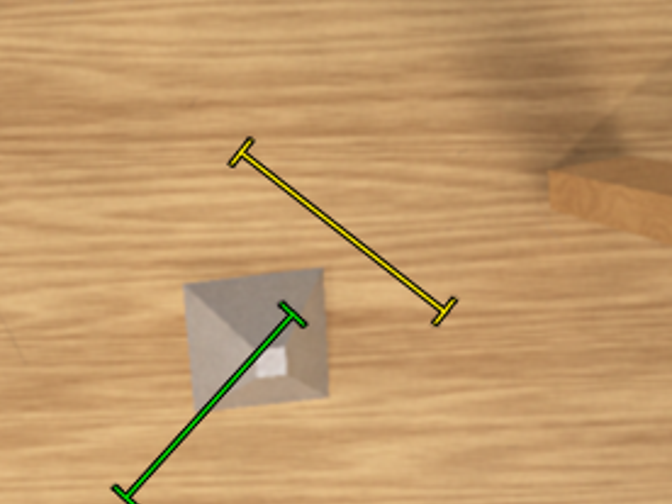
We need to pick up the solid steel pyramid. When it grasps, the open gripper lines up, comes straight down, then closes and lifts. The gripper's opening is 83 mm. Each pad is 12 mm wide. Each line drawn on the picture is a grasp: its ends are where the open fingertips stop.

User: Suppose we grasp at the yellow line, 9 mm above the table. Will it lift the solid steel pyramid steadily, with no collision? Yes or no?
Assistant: No
